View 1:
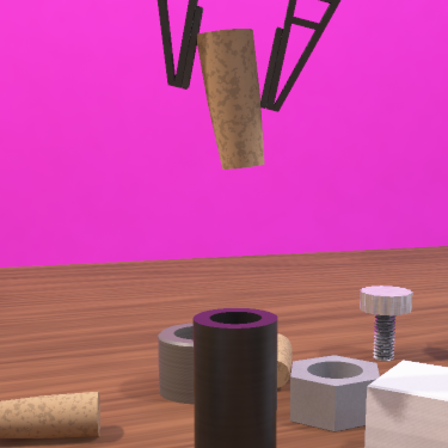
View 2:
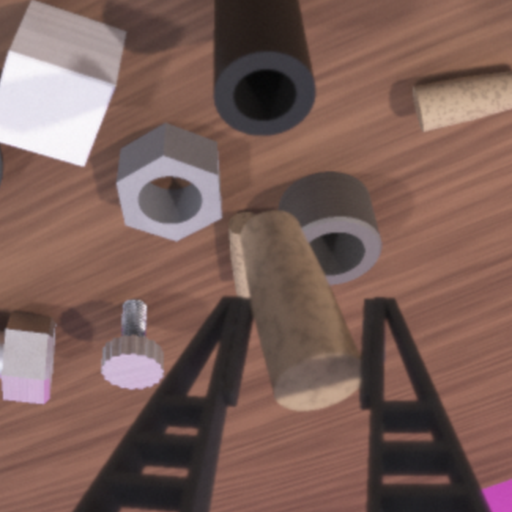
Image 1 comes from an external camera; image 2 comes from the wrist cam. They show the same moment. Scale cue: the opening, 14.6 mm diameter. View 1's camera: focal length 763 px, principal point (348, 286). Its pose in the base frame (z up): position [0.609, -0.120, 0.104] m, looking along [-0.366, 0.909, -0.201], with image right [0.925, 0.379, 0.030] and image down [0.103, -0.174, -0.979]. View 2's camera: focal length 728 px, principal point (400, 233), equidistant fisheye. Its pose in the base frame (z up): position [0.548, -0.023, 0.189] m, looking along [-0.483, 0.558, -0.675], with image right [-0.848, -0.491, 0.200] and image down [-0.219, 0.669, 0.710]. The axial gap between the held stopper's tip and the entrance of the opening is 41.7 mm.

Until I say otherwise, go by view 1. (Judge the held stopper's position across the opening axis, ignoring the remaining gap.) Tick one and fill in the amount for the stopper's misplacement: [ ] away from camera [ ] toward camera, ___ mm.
Away from camera, 2.2 mm
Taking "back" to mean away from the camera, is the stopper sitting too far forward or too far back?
too far back
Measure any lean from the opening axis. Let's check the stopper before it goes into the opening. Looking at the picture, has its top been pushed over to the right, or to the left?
Left
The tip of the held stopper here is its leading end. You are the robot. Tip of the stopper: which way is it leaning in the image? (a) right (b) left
a
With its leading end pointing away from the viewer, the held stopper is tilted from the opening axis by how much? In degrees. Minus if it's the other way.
1
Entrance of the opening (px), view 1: (235, 317)
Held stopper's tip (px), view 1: (243, 166)
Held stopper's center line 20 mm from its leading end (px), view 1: (232, 91)
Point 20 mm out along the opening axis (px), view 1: (235, 246)
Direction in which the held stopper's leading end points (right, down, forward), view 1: [0.11, 0.97, 0.23]
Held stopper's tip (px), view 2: (270, 233)
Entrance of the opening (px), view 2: (265, 95)
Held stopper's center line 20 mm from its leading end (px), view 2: (296, 313)
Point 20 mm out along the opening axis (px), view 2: (270, 150)
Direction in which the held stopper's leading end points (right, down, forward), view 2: [-0.34, -0.67, 0.66]
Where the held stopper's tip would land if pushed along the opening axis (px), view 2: (257, 104)
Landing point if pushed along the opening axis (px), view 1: (243, 315)
